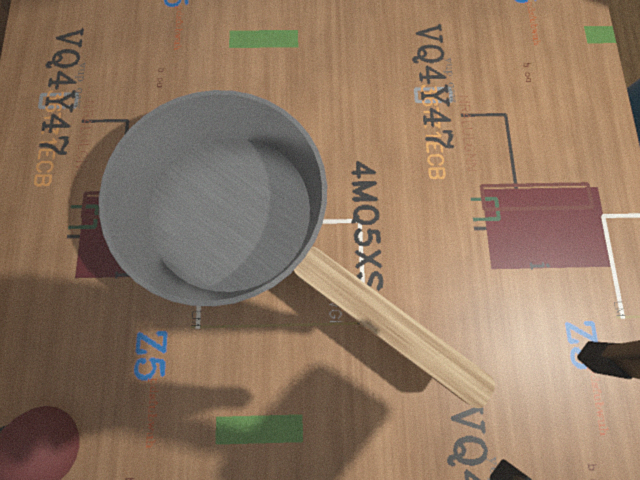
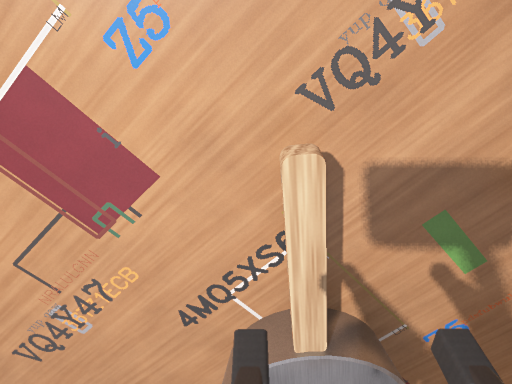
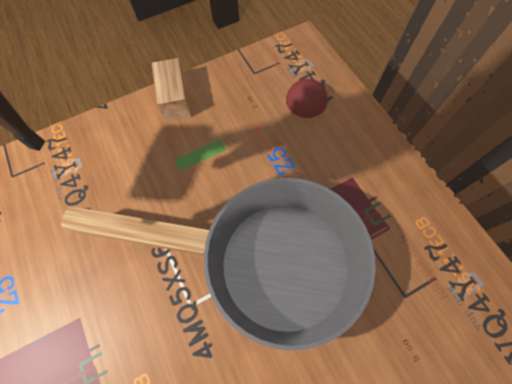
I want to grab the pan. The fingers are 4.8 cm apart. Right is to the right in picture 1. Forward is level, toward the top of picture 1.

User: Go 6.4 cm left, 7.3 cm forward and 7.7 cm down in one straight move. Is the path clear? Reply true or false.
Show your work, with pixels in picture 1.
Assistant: Path of the gripper's tip: [549, 414] to [357, 259]
Height above the table: 13.8 cm to 6.0 cm
Nothing is in the way.
Answer: true
